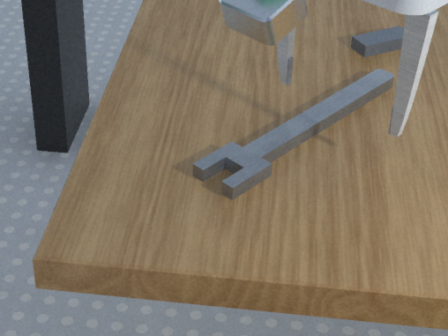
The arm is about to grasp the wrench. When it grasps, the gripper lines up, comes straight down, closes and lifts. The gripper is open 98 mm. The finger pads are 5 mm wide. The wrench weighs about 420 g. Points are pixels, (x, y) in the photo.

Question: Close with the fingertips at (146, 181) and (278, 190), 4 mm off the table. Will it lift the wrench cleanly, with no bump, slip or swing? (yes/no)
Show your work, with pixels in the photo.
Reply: Way in: clear.
The fingers overlap it by 7 mm from their tips.
They meet a corner or a slope.
That's too steep for friction to hold.
Answer: no
